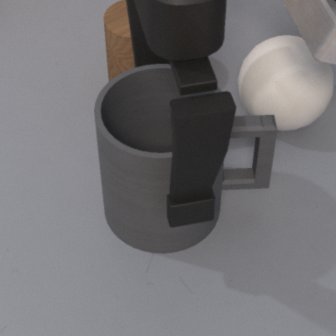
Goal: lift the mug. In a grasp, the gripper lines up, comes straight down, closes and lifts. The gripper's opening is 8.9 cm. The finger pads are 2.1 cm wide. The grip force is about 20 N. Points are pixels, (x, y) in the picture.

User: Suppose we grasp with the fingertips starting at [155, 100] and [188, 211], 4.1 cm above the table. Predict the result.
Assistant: It's held firmly, and lifts cleanly.
